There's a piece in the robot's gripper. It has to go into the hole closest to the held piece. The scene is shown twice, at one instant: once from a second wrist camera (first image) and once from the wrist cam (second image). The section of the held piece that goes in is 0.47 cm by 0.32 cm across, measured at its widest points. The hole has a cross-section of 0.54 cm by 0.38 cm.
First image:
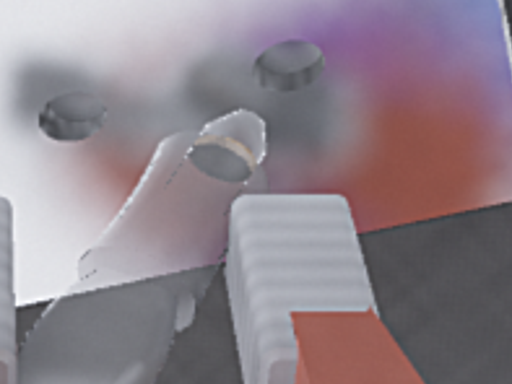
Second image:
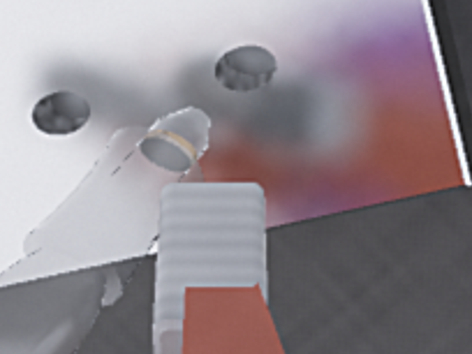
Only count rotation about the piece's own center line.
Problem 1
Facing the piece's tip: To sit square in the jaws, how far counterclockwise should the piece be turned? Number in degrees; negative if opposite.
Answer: 3
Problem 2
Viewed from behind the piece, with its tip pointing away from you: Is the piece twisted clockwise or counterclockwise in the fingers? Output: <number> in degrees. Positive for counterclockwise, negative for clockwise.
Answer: 3
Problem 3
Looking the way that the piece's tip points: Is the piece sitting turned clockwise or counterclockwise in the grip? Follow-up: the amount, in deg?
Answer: counterclockwise, 3°
